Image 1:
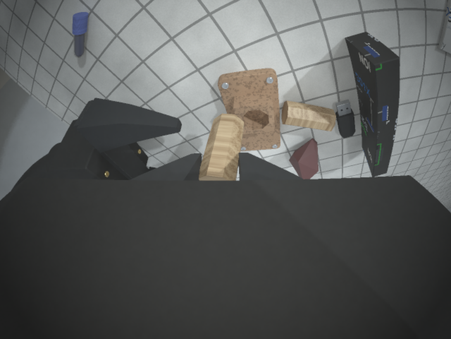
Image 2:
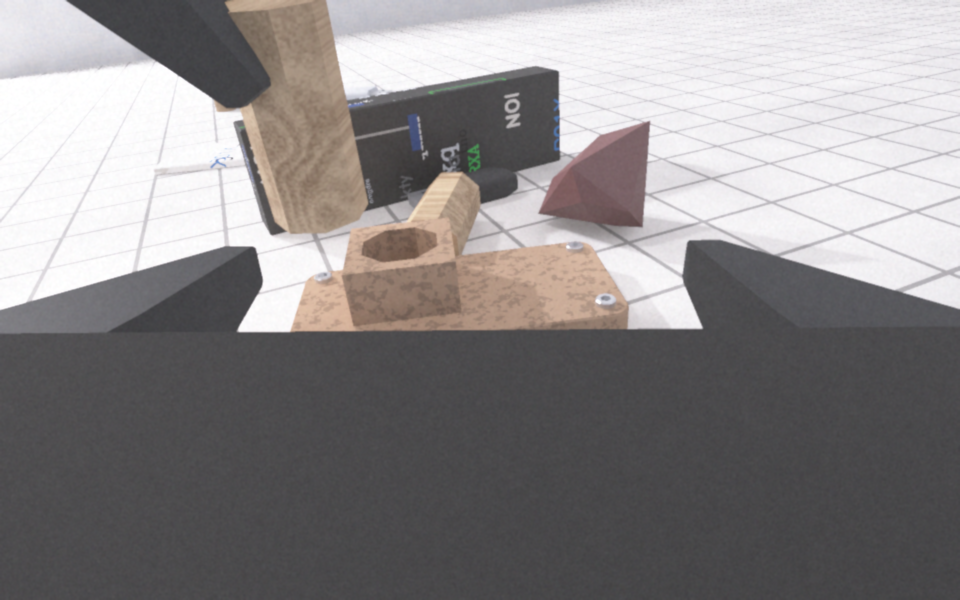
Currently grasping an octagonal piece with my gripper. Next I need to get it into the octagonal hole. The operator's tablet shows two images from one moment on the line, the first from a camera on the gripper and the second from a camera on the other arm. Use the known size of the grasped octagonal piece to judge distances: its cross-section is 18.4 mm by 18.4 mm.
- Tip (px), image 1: [228, 124]
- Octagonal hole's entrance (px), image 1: [255, 120]
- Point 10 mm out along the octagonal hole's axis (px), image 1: [255, 130]
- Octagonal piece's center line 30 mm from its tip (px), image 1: [220, 165]
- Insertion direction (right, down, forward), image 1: [0.09, -0.85, 0.52]
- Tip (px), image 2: [322, 212]
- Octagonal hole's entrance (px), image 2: [399, 243]
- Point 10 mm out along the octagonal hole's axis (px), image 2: [393, 207]
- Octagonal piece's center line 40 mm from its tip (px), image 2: [269, 9]
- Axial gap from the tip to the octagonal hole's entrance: 16.5 mm
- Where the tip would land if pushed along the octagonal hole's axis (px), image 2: [338, 279]
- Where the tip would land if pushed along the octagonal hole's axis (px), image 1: [230, 107]
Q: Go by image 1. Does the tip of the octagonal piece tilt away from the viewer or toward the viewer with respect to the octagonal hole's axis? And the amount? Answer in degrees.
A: Toward, 1°
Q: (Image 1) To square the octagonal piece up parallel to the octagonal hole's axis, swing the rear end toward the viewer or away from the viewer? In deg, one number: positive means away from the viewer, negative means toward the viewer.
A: -1
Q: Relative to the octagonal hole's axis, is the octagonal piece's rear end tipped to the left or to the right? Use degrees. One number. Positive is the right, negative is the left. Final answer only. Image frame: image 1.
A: -4
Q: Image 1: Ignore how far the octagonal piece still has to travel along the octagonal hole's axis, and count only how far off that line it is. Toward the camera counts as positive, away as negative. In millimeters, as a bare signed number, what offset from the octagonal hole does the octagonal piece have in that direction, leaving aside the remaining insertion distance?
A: 10.7
